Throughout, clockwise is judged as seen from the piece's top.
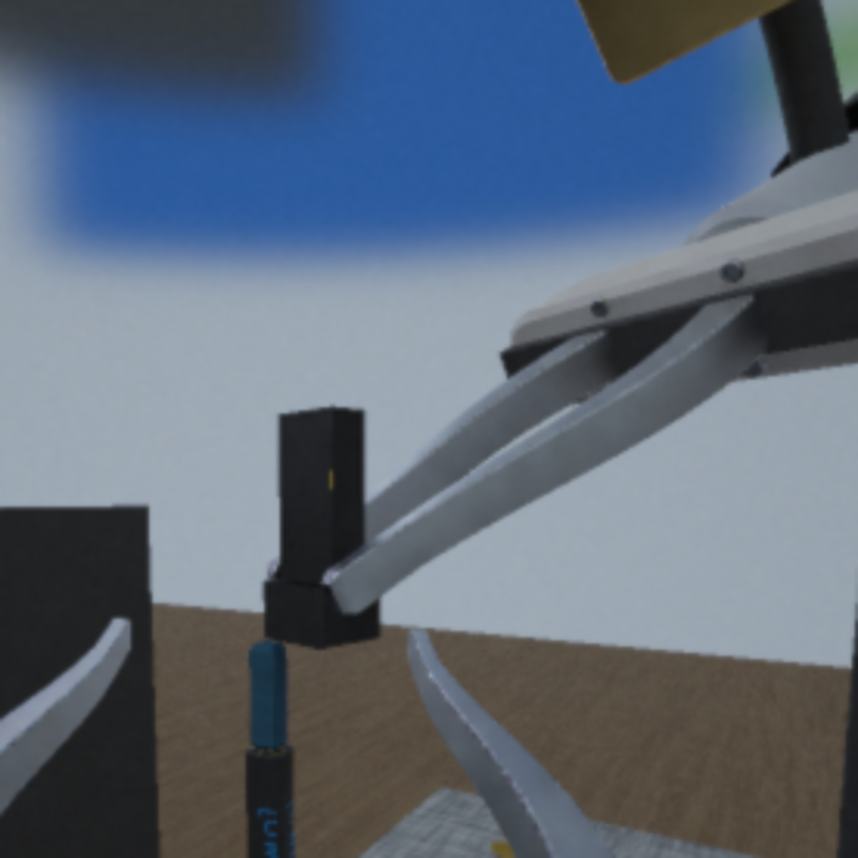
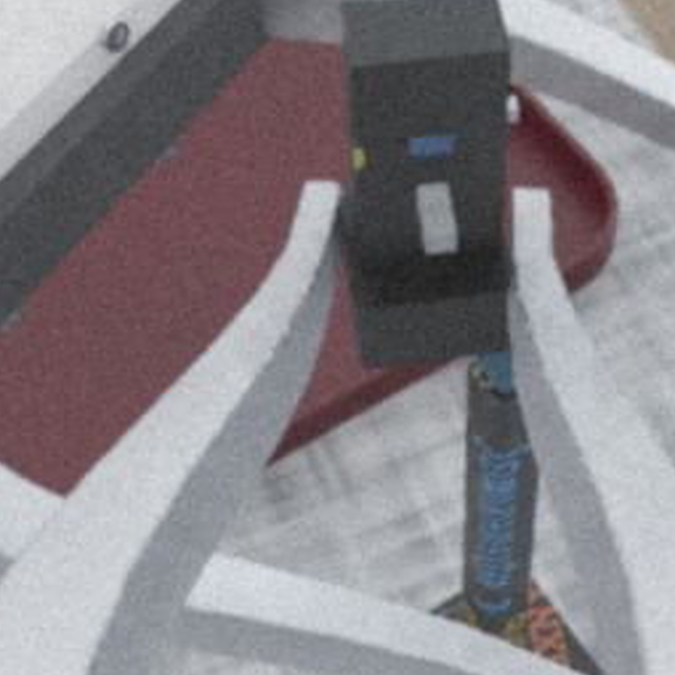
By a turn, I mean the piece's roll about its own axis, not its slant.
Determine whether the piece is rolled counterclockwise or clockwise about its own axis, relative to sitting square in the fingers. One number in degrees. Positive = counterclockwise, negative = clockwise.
11
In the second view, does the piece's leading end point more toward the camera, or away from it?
away
